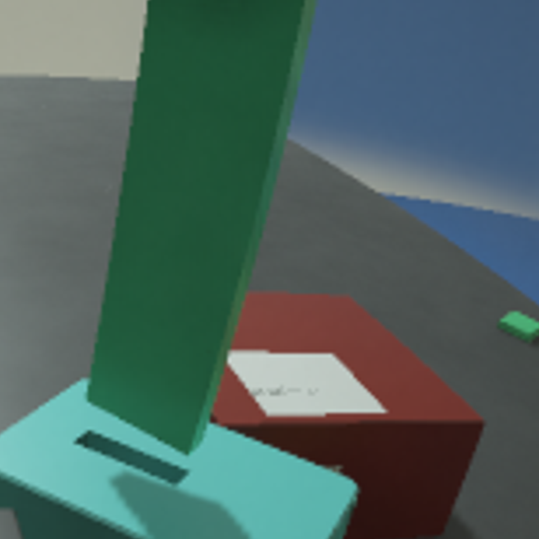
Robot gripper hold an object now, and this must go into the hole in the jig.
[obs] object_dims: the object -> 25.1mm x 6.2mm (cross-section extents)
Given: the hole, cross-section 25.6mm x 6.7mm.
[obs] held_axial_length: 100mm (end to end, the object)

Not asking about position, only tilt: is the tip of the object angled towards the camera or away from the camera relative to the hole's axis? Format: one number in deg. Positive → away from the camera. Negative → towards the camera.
9
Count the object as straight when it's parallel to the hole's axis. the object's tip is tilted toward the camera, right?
no
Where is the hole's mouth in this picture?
(131, 456)
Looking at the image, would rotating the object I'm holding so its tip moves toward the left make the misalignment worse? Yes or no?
Yes
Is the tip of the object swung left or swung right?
It's swung left.
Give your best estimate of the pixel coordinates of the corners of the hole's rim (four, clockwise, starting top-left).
(72, 442), (88, 429), (190, 471), (177, 485)
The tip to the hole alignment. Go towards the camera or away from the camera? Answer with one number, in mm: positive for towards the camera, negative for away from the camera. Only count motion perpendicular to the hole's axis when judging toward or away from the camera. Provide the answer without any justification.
-0.6
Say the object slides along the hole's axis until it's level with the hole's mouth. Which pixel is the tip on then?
(137, 459)
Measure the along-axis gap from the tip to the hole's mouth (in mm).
9.4
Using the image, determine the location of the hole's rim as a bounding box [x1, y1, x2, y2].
[72, 429, 190, 485]
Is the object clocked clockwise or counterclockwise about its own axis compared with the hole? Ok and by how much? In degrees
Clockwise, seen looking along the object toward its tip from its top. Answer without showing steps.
1° clockwise
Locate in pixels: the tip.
(143, 421)
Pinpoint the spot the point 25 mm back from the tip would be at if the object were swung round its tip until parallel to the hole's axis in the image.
(158, 309)
